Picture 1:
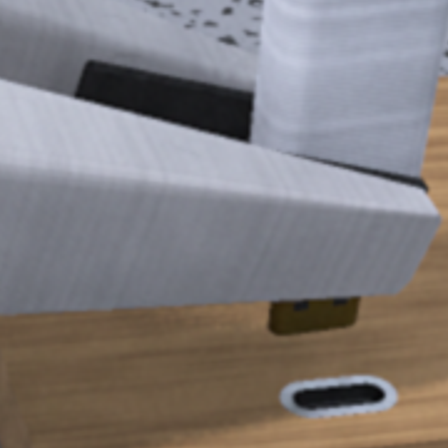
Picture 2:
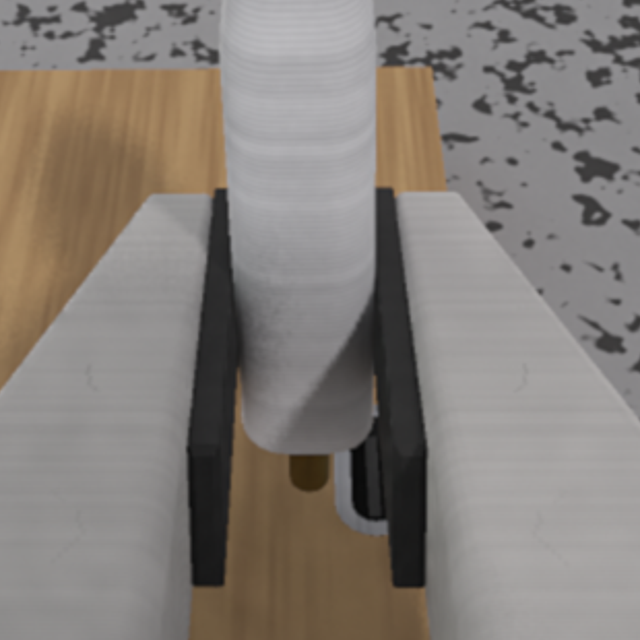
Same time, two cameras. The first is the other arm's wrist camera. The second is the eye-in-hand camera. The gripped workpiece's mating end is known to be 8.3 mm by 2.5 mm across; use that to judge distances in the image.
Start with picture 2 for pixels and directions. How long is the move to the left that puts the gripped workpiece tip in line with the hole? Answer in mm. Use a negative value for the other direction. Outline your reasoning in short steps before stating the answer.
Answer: Leading end at (308,440), hole at (373,467)
Gap along the axis ≈ 4.9 mm
Pushed straight in, it lands at (309,491)
Its miss has a component of 63.7 px to the left
Scale that way ≈ 15.09 px/mm
Offset = 63.7 / 15.09 = 4.2 mm
Final answer: -4.2
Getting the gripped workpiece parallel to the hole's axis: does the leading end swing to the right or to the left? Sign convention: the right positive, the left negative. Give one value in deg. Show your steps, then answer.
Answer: Leading end at (308,440)
30 mm back along its center line: (299,80)
If it were straight, that would be at (304,62)
The difference has a component of 4.8 px to the left
At about 18.48 px/mm, that's 4.8 / 18.48 = 0.3 mm
Its rear end leans asin(0.3 / 30) = 1° that way, so its leading end points to the right
Final answer: -1
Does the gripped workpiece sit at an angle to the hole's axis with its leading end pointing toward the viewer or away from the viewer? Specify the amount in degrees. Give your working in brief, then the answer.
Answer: If it were straight, the gripped workpiece would be seen about 41° from end-on
It's seen about 38° from end-on
Its rear end leans 41 - 38 = 3° toward the viewer, so its leading end points away from the viewer
Final answer: away, 3°
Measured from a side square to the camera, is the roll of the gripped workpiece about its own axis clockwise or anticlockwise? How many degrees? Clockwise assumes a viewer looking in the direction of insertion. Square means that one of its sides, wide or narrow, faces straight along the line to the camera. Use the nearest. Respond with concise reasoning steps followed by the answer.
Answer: Across its leading end, its midline runs from (289,440) to (328,440)
Square to the camera, that would run from (289,440) to (328,439)
So it's rolled about 1° clockwise
Final answer: clockwise, 1°
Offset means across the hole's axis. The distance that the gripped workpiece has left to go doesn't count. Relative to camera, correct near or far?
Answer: Far
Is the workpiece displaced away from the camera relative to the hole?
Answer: No
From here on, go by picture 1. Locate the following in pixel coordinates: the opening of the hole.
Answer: (338,396)
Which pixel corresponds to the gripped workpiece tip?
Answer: (311,325)
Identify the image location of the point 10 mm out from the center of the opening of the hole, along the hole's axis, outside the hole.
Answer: (359,304)
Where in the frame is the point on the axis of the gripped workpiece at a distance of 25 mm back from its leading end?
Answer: (349,62)
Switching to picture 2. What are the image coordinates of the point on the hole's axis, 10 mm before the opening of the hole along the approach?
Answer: (375,360)
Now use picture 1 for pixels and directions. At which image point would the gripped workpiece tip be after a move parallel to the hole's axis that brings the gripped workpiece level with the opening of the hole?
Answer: (302,369)
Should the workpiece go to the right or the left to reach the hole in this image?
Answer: The right
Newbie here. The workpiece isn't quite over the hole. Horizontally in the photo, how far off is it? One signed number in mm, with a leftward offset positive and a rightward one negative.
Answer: +3.7 mm
